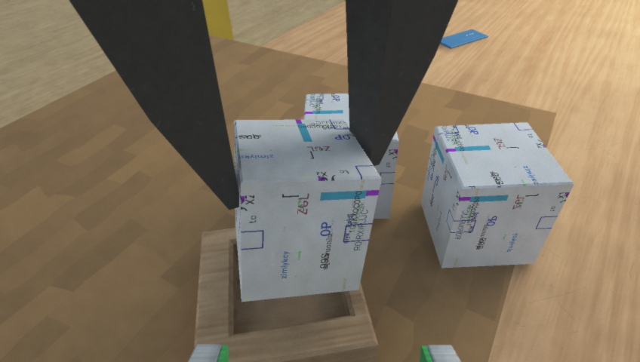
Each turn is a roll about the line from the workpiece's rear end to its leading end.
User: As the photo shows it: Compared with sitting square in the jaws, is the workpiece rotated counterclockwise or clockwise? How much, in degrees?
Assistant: Clockwise, 11 deg
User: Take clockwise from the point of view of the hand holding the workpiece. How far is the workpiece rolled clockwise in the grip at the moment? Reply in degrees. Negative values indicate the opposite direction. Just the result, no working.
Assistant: 11
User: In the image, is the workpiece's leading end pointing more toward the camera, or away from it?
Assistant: Away
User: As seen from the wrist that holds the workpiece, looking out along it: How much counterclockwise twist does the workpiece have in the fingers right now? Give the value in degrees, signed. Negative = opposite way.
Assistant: -11
